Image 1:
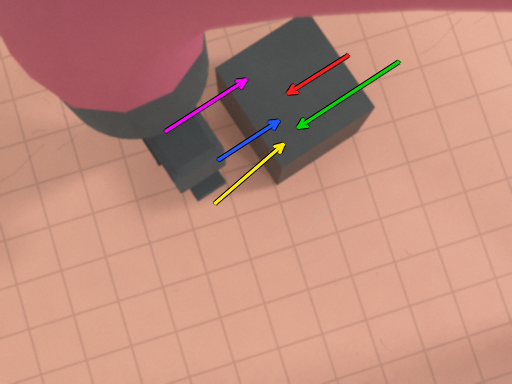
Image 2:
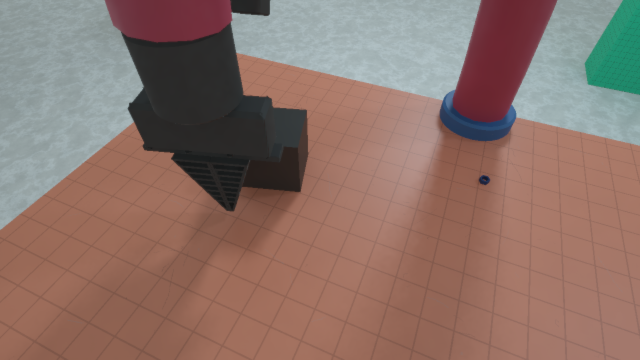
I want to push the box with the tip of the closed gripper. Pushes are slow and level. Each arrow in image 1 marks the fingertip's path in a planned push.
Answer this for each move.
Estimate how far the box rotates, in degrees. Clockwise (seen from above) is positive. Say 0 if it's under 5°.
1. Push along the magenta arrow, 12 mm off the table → 16
